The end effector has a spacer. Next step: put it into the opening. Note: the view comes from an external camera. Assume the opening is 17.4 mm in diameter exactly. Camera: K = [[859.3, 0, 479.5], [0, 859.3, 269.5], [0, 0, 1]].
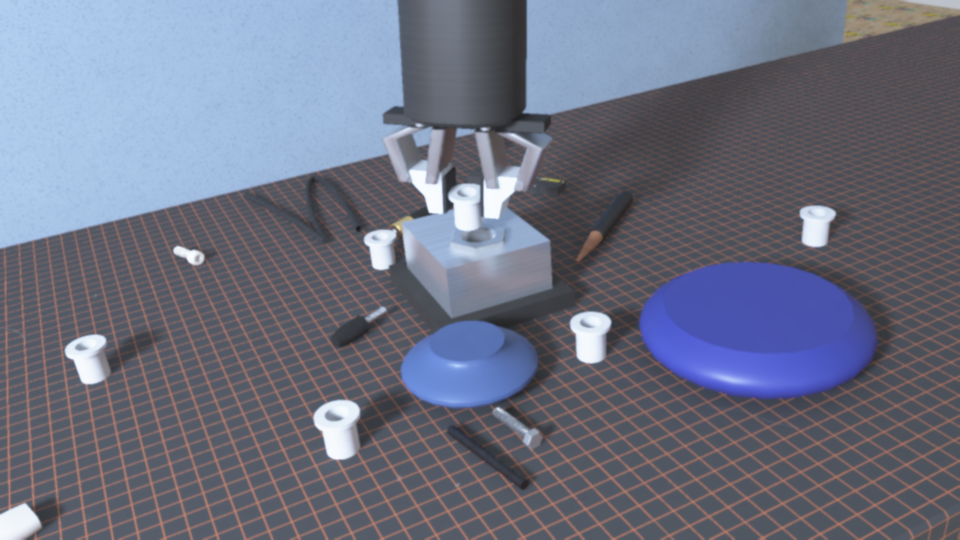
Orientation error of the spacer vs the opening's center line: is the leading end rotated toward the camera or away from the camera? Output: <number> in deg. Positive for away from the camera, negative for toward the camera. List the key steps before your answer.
If it were straight, the spacer would be seen about 66° from end-on
It's seen about 60° from end-on
Its back end leans 66 - 60 = 6° toward the camera, so its leading end points away from the camera
Answer: 6
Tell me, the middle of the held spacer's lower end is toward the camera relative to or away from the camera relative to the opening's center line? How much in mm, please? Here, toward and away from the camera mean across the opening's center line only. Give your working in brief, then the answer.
Leading end at (468, 223), opening at (478, 234)
Gap along the axis ≈ 8.0 mm
Pushed straight in, it lands at (470, 236)
Its miss has a component of 1.1 px toward the camera
Scale that way ≈ 0.77 px/mm
Offset = 1.1 / 0.77 = 1.4 mm
Answer: 1.4 mm toward
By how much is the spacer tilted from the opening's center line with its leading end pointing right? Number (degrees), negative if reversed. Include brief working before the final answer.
Leading end at (468, 223)
10 mm back along its center line: (467, 207)
If it were straight, that would be at (467, 206)
The difference has a component of 0.6 px right
At about 1.84 px/mm, that's 0.6 / 1.84 = 0.3 mm
Its back end leans asin(0.3 / 10) = 2° that way, so its leading end points left
Answer: -2
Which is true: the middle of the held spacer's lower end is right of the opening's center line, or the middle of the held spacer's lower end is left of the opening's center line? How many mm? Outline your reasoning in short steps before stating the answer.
Leading end at (468, 223), opening at (478, 234)
Gap along the axis ≈ 8.0 mm
Pushed straight in, it lands at (470, 236)
Its miss has a component of 8.2 px left
Scale that way ≈ 1.81 px/mm
Offset = 8.2 / 1.81 = 4.5 mm
Answer: 4.5 mm left
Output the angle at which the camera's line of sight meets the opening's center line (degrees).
65
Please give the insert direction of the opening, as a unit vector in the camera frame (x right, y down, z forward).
[0.08, 0.88, 0.46]
